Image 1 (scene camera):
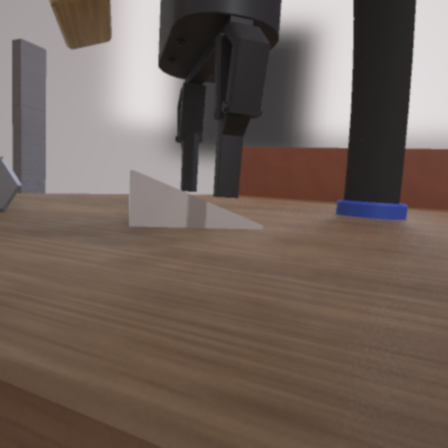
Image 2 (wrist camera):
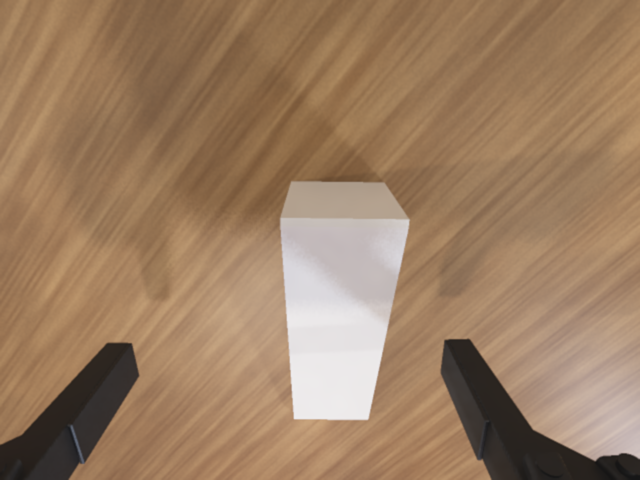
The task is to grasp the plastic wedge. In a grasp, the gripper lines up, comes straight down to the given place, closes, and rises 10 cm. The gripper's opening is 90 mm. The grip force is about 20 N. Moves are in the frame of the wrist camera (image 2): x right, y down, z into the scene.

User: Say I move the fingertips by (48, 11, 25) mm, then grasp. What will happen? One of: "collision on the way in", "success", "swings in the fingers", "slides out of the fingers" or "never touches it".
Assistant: collision on the way in

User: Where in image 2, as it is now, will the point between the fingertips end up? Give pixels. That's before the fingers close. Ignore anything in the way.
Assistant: (429, 366)
